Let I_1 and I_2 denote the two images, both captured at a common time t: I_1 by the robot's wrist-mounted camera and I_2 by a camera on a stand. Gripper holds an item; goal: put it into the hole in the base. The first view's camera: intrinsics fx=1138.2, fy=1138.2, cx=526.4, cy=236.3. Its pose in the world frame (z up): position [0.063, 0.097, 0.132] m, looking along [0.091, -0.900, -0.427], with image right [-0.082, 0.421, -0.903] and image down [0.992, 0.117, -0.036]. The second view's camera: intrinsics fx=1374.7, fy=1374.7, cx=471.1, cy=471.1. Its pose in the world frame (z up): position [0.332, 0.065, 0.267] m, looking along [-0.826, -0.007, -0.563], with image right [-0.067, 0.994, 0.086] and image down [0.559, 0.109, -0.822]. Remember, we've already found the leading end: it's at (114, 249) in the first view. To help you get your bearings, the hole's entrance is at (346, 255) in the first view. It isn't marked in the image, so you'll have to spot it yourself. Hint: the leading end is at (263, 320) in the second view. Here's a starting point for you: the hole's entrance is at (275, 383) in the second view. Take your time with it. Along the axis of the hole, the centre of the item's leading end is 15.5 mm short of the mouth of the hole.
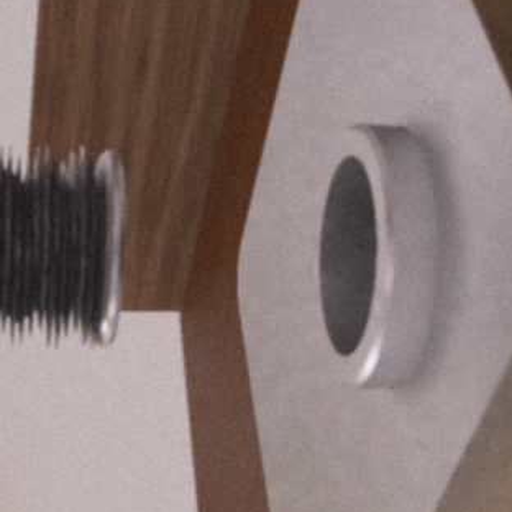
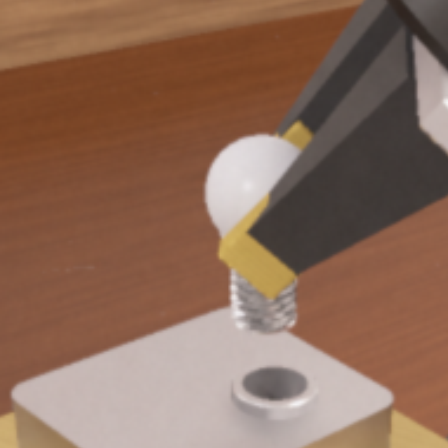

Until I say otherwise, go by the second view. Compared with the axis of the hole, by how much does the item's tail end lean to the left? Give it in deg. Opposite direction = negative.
0
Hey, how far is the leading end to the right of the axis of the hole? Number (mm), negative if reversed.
-2.5
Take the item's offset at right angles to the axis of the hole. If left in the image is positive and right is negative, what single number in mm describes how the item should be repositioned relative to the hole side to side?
-2.5 mm
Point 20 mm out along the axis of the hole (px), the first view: (45, 246)
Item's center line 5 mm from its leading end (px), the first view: (35, 246)
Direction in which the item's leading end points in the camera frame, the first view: [0.90, 0.04, 0.43]
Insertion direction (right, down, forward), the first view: [0.90, 0.04, 0.43]
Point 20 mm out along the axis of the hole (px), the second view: (275, 302)
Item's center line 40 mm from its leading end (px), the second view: (264, 141)
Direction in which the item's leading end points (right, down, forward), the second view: [-0.09, 0.82, 0.56]
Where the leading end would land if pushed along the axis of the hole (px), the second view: (263, 382)
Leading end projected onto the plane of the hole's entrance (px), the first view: (336, 255)
